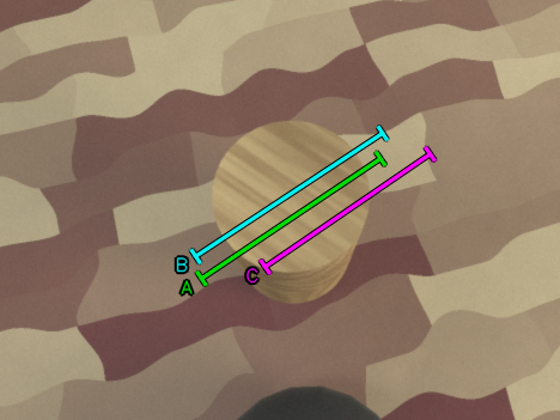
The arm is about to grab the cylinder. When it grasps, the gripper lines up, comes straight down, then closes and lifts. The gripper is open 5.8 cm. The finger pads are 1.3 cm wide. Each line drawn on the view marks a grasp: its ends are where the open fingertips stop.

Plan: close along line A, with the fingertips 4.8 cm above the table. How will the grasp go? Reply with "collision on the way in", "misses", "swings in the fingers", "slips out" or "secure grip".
secure grip
